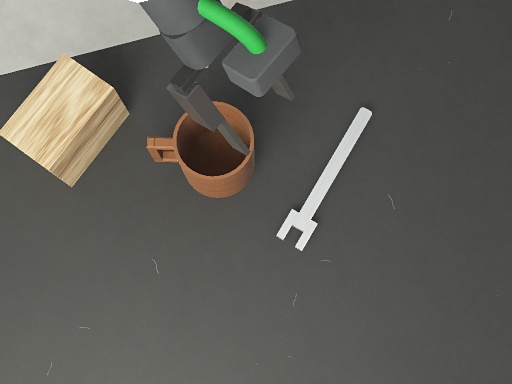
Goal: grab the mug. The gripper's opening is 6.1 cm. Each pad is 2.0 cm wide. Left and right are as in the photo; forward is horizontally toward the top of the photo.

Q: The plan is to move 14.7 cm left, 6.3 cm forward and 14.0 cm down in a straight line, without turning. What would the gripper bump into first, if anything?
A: The mug
